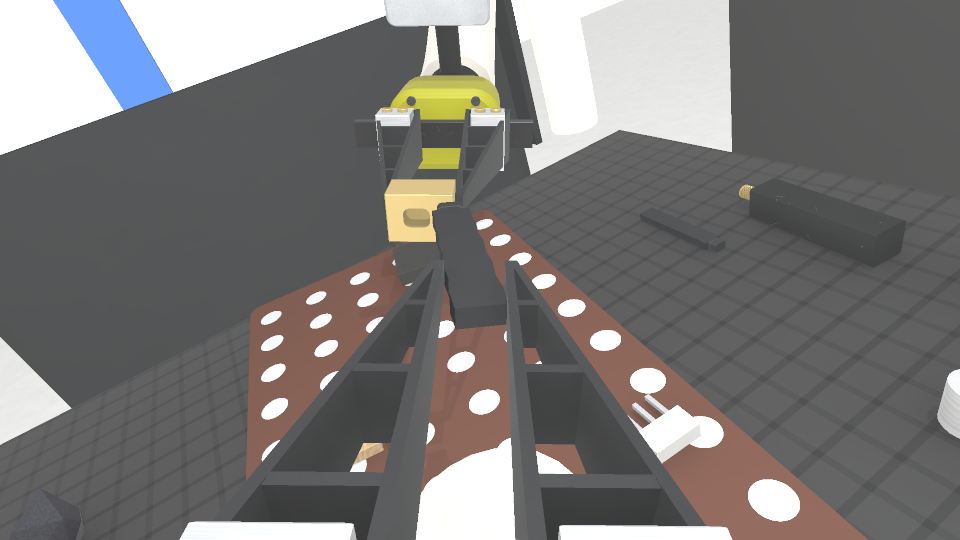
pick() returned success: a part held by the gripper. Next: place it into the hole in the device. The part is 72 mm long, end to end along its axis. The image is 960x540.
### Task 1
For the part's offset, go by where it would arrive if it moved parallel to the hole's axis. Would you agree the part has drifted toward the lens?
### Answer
Yes
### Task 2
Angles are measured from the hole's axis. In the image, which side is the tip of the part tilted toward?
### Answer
Left
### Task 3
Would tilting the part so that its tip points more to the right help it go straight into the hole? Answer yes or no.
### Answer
yes
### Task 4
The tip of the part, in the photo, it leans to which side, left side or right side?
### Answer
left
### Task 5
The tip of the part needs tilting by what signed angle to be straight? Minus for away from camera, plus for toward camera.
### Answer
+7°
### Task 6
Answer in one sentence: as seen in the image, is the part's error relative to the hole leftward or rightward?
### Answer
Its error is rightward.
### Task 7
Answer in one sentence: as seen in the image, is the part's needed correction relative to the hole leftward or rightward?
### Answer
Its needed correction is leftward.
